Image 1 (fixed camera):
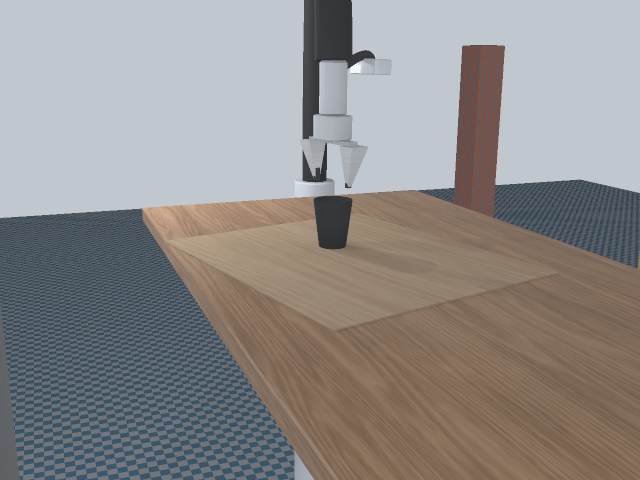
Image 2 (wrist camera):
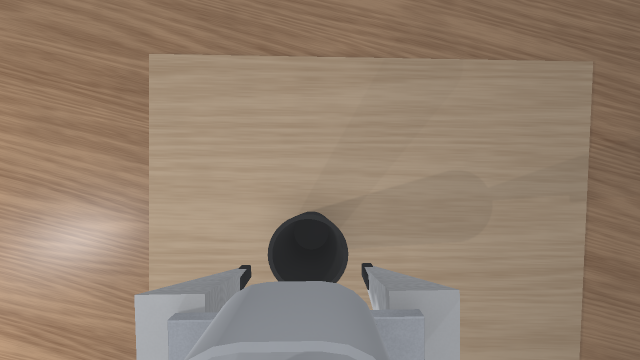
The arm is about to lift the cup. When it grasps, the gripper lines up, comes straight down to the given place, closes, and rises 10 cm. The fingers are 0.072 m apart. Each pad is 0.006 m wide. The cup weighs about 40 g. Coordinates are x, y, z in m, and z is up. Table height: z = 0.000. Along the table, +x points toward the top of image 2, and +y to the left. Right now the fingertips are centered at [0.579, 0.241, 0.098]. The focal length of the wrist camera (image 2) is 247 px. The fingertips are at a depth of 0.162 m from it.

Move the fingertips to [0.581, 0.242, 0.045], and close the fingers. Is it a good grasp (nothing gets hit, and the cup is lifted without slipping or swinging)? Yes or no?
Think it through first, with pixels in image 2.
Open fingertips: [266, 244] and [349, 243]
Their height above the table: 0.045 m
Way in: clear.
The fingers overlap it by 0.029 m from their tips.
Width at the pads: 0.058 m
Once gripped, the pads press on it head-on.
Weight: about 40 g
Center of mass: [310, 240], 0.001 m horizontally from the middle of where it's gripped
The pads can hold that.
Answer: Yes
